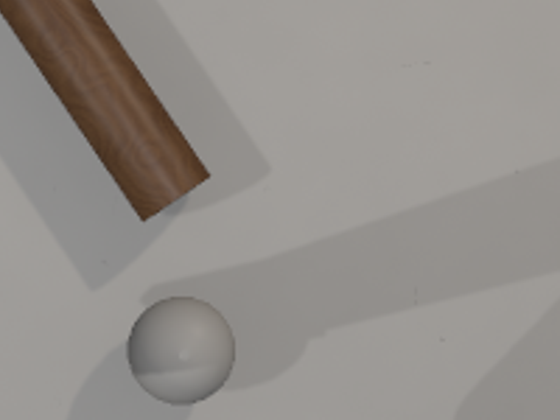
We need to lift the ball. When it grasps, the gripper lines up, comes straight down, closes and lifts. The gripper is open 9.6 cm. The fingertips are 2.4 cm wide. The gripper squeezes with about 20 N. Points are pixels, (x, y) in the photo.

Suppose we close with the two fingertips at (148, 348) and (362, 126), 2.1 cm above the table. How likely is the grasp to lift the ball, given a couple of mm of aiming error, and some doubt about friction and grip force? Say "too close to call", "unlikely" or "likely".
unlikely
